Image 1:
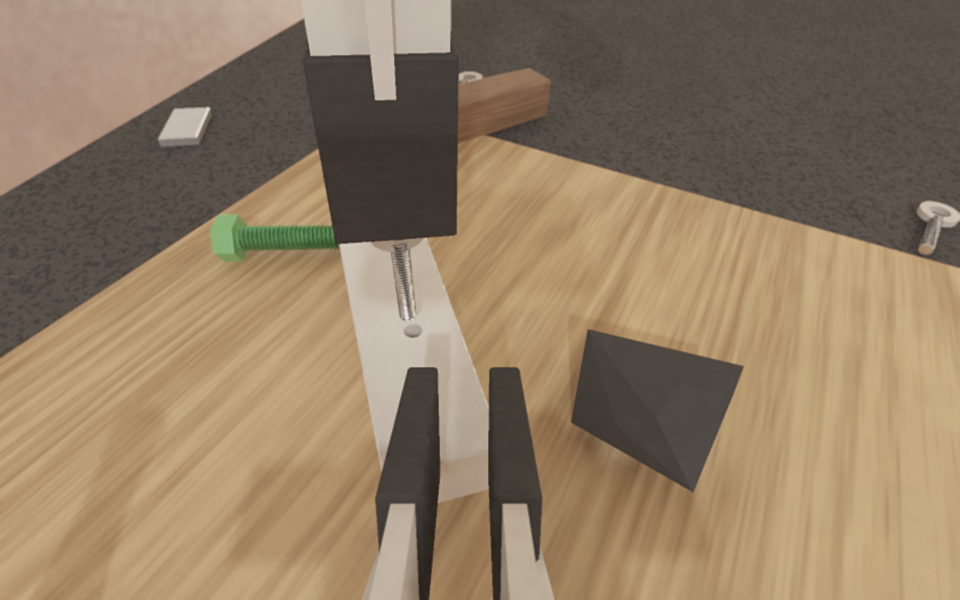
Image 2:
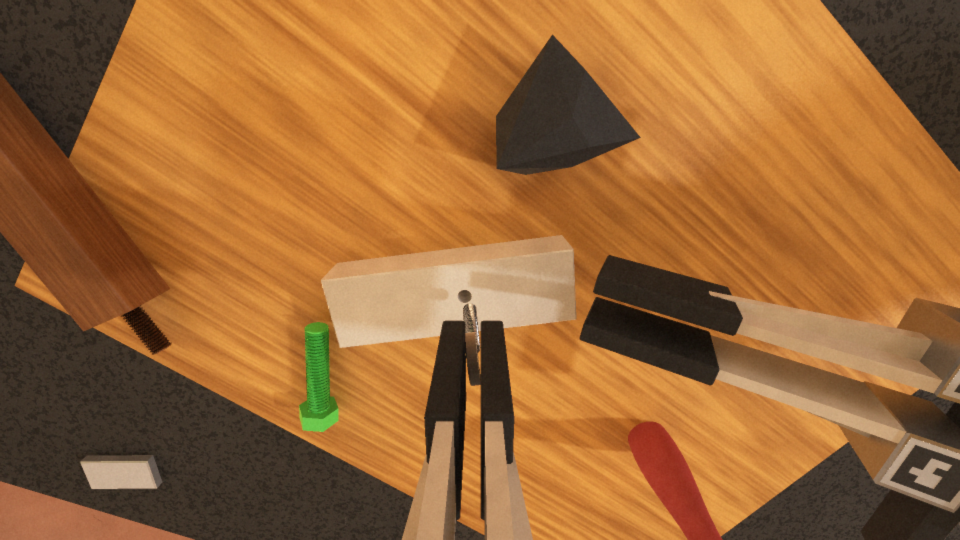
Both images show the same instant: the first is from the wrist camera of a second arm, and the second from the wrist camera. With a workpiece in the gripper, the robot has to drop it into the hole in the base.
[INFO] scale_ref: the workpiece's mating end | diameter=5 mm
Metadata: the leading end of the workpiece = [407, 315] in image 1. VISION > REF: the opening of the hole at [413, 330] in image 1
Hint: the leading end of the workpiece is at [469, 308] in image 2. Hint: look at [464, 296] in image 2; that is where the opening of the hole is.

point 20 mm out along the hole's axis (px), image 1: [408, 280]
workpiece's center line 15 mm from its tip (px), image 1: [403, 276]
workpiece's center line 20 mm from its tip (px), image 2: [471, 337]
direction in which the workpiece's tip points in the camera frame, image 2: [-0.05, -0.36, 0.93]
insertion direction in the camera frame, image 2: [-0.02, -0.34, 0.94]
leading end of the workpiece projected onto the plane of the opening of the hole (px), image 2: [469, 298]
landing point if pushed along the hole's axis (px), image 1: [409, 336]
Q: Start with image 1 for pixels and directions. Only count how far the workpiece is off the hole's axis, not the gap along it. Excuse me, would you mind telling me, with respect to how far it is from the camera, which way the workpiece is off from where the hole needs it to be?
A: Too near the camera
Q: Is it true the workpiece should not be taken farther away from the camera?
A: No
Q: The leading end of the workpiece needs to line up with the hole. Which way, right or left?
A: right
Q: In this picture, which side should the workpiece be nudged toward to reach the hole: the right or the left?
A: It should be nudged toward the right.
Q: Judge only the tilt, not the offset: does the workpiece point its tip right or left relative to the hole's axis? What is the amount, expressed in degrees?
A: 1° right
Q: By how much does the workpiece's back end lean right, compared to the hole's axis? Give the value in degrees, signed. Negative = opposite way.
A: -1
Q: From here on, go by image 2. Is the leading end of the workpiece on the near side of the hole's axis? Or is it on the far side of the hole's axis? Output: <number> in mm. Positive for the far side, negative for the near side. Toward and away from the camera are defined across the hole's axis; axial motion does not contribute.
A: 1.0
